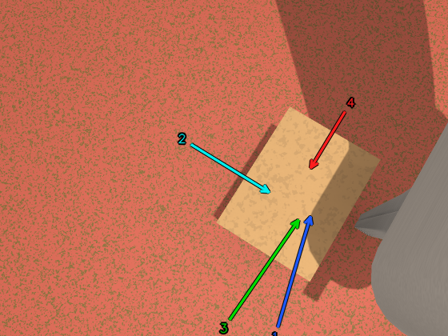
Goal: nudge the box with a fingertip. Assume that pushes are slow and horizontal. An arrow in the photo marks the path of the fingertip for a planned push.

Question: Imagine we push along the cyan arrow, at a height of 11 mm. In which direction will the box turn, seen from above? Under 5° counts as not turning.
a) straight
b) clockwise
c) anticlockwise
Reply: a
